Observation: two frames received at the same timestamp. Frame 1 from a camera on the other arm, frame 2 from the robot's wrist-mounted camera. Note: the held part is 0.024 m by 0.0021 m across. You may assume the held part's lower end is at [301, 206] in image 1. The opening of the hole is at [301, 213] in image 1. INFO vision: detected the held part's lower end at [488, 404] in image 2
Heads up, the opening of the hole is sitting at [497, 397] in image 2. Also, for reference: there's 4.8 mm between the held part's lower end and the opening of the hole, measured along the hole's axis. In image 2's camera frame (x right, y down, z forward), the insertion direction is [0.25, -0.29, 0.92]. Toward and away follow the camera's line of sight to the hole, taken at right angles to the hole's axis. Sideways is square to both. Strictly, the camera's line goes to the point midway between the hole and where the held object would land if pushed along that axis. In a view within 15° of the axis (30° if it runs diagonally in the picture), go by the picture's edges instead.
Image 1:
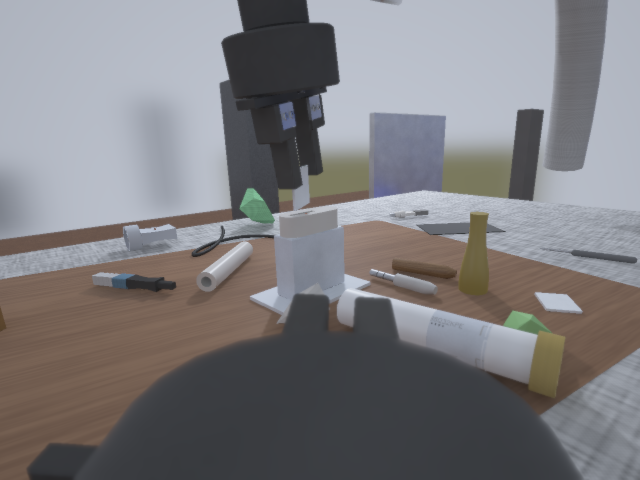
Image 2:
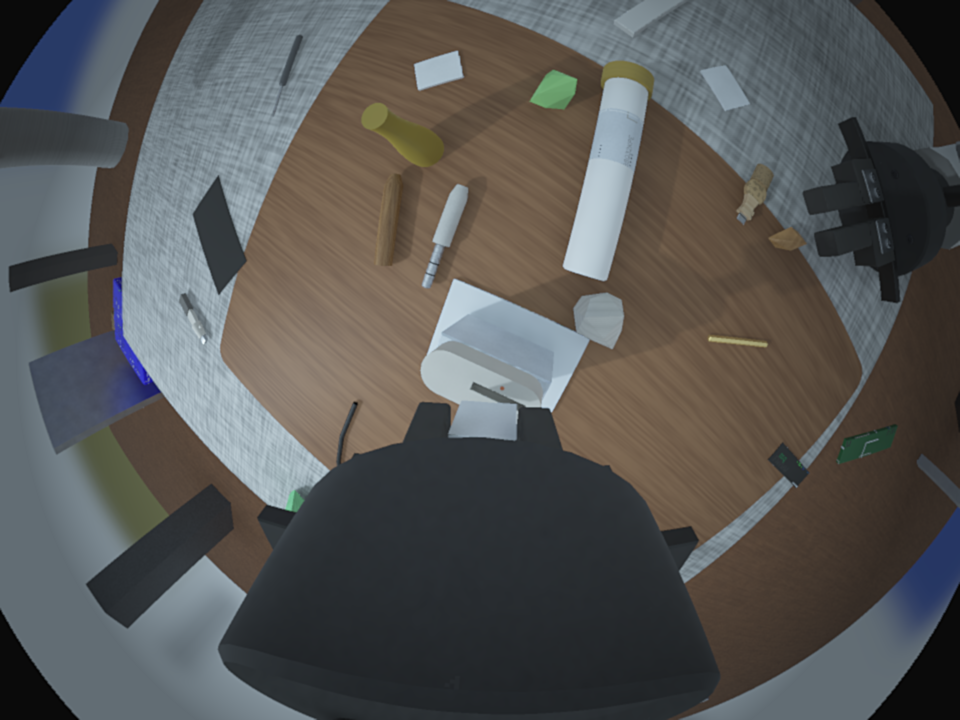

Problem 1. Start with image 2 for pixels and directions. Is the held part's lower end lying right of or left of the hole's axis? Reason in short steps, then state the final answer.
Leading end at [488, 404], hole at [497, 397]
Gap along the axis ≈ 4.8 mm
Pushed straight in, it lands at [490, 399]
Its miss has a component of 5.4 px left
Scale that way ≈ 2.23 px/mm
Offset = 5.4 / 2.23 = 2.4 mm
Final answer: Left
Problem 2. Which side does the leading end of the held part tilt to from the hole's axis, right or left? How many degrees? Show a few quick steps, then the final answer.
Leading end at [488, 404]
20 mm back along its center line: [484, 424]
If it were straight, that would be at [478, 426]
The difference has a component of 5.4 px right
At about 2.61 px/mm, that's 5.4 / 2.61 = 2.1 mm
Its back end leans asin(2.1 / 20) = 6° that way, so its leading end points left
Final answer: 6° left
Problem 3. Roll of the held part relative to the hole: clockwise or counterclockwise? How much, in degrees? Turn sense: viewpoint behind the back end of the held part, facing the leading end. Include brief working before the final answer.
Across its leading end, its midline runs from [461, 402] to [516, 406]
Matched to the hole, that would run from [463, 393] to [513, 414]
So it's rolled about 20° counterclockwise
Final answer: 20° counterclockwise
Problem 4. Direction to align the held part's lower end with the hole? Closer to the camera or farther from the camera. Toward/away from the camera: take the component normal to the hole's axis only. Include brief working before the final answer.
Image 2: leading end at [488, 404], hole at [497, 397]
Image 1: leading end at [301, 206], hole at [301, 213]
Let g be the gap along the axis, d the offset away from image 2's camera, and s the offset to the right in image 2
s ≈ -2.4 mm
In image 2 it looks 4.3 mm out along the axis: 0.45 g + 0.89 d + 0.02 s = 4.3
In image 1 it looks 5.3 mm out along the axis: 0.98 g + 0.14 d - 0.12 s = 5.3
Solving: g = 4.8 mm, d = 2.5 mm
Final answer: Closer
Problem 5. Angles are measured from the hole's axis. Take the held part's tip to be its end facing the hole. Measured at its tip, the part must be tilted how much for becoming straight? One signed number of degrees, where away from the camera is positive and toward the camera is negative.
-5°
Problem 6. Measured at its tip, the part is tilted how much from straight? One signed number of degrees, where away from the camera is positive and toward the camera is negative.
+5°
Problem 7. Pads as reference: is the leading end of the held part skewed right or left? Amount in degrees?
4° right
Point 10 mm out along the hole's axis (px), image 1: [301, 201]
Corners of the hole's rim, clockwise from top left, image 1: [288, 215], [311, 210], [315, 211], [291, 215]
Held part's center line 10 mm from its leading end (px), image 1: [301, 194]
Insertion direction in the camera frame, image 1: [0.02, 0.96, 0.26]
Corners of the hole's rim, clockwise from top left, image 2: [473, 381], [526, 406], [522, 413], [470, 389]
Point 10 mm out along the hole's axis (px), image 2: [493, 407]
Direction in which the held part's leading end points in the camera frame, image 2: [0.12, -0.26, 0.96]
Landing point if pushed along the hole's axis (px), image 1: [302, 212]
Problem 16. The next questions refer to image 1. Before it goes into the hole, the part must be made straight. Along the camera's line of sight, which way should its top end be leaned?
Away from the camera
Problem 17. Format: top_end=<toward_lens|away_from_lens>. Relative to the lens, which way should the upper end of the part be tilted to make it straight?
top_end=away_from_lens
